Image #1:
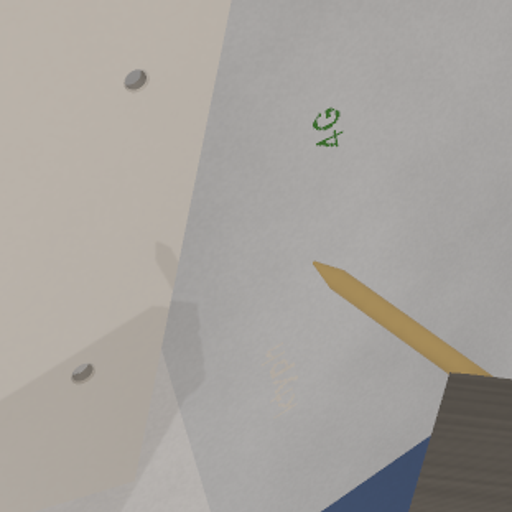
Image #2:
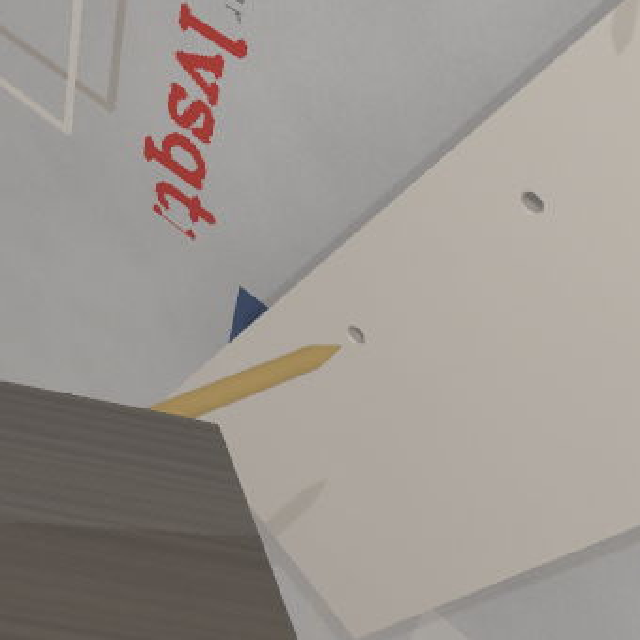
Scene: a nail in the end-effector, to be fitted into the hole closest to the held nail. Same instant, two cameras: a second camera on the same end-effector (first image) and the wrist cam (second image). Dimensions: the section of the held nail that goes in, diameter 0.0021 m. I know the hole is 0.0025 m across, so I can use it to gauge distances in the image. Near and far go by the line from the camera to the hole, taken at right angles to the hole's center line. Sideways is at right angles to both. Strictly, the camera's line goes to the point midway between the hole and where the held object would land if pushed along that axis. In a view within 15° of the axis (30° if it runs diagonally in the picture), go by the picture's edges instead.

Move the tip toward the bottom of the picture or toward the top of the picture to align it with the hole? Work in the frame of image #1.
Up

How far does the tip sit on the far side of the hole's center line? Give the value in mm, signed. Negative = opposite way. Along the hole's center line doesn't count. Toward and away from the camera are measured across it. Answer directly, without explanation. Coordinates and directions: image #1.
+5

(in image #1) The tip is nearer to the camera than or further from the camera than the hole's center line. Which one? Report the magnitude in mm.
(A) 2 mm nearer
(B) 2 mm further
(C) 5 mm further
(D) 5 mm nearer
C

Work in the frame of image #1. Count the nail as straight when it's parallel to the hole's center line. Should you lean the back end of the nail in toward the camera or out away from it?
toward

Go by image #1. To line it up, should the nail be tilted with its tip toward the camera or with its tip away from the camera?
Tilt it 15° with its tip away from the camera.
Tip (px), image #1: (313, 262)
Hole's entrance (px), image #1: (136, 80)
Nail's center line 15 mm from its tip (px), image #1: (430, 346)
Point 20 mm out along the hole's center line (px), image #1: (220, 160)
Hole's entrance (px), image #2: (531, 203)
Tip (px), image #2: (339, 346)
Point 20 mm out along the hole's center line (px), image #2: (430, 302)
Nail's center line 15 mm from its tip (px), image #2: (211, 397)
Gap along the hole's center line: 35 mm
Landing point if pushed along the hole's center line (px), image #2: (532, 164)
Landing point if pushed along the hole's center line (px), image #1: (157, 110)
